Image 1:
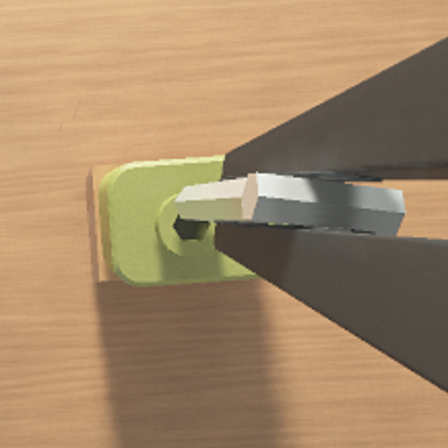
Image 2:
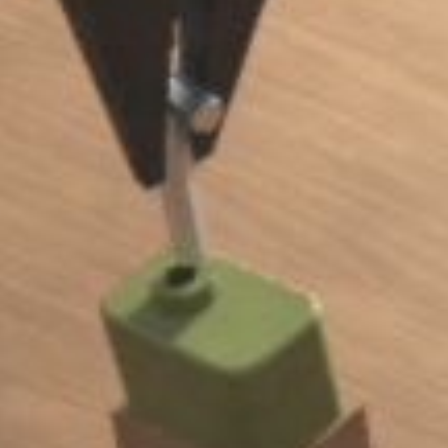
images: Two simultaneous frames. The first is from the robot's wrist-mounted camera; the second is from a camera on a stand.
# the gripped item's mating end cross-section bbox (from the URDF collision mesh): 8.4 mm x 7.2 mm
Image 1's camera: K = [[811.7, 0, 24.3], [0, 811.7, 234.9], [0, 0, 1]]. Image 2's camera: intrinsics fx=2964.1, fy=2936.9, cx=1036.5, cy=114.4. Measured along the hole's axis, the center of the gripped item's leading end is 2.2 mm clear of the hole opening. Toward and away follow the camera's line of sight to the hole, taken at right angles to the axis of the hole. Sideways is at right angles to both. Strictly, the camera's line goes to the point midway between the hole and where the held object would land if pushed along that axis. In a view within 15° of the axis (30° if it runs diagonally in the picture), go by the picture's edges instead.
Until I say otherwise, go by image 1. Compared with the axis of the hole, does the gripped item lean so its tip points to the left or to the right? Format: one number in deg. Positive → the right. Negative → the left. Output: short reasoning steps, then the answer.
Tip at (191, 203)
50 mm back along its center line: (267, 199)
If it were straight, that would be at (248, 204)
The difference has a component of 19.1 px to the right
At about 6.23 px/mm, that's 19.1 / 6.23 = 3.1 mm
Its rear end leans asin(3.1 / 50) = 4° that way, so its tip points to the left
Final answer: -4

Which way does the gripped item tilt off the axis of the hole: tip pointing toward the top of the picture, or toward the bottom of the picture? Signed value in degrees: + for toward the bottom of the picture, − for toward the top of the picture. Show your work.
Tip at (191, 203)
50 mm back along its center line: (267, 199)
If it were straight, that would be at (248, 204)
The difference has a component of 4.2 px toward the top of the picture
At about 6.2 px/mm, that's 4.2 / 6.2 = 0.7 mm
Its rear end leans asin(0.7 / 50) = 1° that way, so its tip points toward the bottom of the picture
Final answer: 1

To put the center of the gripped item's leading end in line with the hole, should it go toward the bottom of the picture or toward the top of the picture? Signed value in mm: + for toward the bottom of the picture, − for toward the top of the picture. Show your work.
Tip at (191, 203), hole at (191, 225)
Gap along the axis ≈ 2.2 mm
Pushed straight in, it lands at (190, 203)
Its miss has a component of 21.2 px toward the top of the picture
Scale that way ≈ 4.43 px/mm
Offset = 21.2 / 4.43 = 4.8 mm
Final answer: 4.8

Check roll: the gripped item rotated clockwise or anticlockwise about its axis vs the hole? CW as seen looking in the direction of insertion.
Clockwise
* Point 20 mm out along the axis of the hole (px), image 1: (209, 227)
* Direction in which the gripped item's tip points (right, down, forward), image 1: [-0.04, -0.03, 1.00]
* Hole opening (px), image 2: (179, 275)
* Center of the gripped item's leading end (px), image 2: (193, 255)
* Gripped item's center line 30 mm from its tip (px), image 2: (172, 158)
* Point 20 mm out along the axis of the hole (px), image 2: (161, 209)
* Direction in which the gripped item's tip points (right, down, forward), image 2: [-0.03, 0.75, 0.66]
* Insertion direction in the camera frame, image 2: [0.02, 0.77, 0.64]
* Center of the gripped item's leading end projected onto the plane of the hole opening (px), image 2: (195, 262)

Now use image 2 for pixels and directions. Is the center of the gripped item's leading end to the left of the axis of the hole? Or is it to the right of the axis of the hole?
Right

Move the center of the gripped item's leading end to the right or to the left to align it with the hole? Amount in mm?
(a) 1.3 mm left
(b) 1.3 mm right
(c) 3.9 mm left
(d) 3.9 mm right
c
